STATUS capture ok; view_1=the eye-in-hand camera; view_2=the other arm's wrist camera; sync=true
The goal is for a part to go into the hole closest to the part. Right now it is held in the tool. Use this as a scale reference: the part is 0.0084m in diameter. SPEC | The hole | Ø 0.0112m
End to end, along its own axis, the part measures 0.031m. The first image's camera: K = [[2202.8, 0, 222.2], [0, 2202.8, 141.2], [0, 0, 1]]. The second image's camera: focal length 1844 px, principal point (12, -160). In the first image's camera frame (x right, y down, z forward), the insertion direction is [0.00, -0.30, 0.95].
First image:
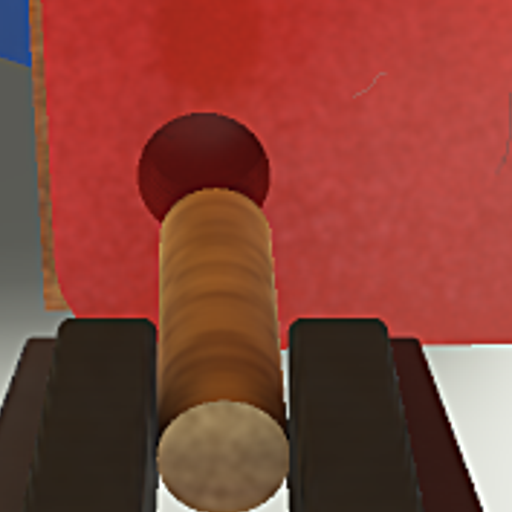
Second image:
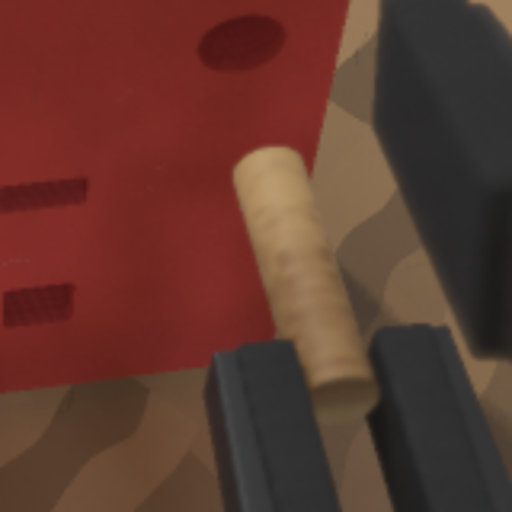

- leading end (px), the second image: (268, 171)
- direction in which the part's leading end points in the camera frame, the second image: [-0.13, -0.62, 0.77]
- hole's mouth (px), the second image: (241, 44)
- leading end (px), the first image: (215, 238)
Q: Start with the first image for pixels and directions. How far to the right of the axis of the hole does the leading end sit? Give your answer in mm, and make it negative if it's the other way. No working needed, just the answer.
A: 1.0
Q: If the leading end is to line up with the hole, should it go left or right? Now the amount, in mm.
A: left, 1.0 mm
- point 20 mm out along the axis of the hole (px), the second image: (282, 179)
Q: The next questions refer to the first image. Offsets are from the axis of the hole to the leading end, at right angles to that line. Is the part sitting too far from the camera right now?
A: No
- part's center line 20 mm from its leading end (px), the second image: (312, 312)
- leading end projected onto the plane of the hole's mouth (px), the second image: (232, 50)
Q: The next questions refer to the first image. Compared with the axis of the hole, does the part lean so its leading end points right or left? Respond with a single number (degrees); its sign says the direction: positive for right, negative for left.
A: -1.2
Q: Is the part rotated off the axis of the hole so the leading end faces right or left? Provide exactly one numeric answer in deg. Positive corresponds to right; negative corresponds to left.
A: -1.2
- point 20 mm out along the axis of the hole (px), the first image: (201, 259)
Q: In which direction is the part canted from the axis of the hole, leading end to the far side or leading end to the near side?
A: near side
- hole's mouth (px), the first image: (203, 176)
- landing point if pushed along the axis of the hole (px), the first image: (216, 165)
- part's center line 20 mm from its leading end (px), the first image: (220, 370)
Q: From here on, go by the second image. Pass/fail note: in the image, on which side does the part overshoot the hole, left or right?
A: Left
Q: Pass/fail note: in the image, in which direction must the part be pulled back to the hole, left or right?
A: Right
